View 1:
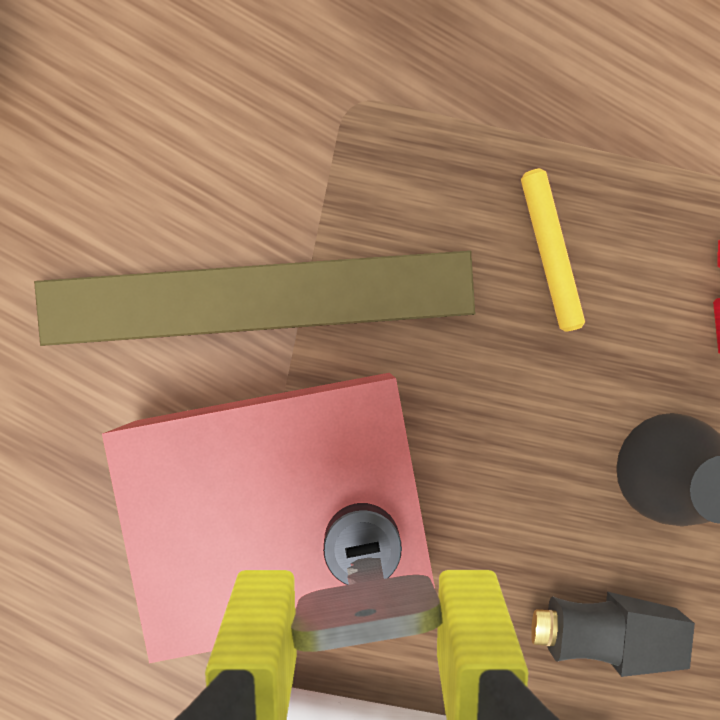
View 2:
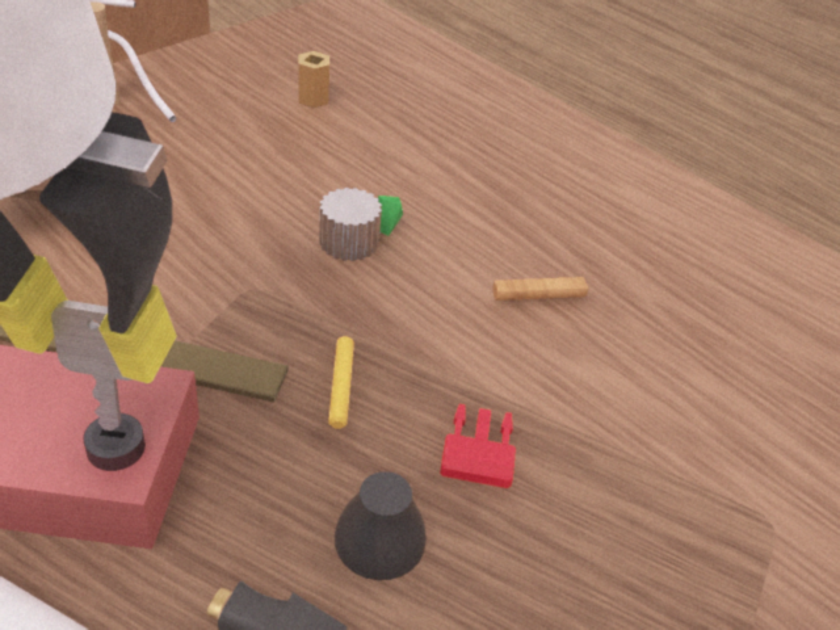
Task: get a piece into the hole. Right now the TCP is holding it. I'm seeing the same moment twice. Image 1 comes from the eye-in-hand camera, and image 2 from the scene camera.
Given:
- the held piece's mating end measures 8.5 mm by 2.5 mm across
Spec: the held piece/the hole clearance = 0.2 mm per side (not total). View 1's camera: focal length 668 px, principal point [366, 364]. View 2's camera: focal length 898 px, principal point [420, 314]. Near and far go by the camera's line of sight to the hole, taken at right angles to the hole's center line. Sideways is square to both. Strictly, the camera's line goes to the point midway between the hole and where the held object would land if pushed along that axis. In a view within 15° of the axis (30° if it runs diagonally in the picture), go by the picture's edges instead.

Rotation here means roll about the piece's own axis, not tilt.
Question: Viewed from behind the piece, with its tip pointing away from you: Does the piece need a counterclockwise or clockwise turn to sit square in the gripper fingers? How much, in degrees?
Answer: Clockwise, 9.1°
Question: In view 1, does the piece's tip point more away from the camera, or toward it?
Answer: Away
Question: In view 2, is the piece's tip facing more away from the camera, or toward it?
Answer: Away
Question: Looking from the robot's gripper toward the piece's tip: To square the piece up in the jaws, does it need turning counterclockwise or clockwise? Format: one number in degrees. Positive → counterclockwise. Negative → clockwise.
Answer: -9.1
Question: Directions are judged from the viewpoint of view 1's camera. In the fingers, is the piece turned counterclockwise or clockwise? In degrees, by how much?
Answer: Counterclockwise, 9.1°
